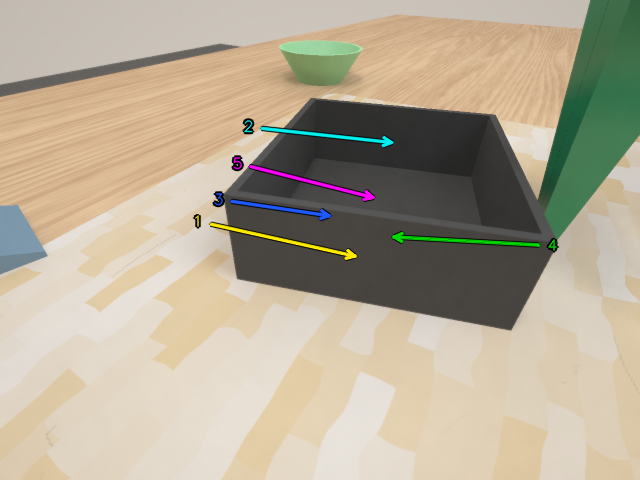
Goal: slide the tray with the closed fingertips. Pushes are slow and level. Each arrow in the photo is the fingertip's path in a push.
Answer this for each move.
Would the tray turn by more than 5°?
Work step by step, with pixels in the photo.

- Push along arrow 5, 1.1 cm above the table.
Center of mass: (384, 195)
Path: (250, 166) to (372, 197)
Looking along the push, its line passes 0.2 cm left of the center of mass.
That leaves almost no lever to turn it.
Answer: No
